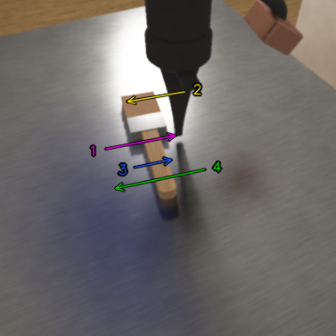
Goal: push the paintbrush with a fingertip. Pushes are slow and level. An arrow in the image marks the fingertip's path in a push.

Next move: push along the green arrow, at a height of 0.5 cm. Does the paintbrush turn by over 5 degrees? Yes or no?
Yes
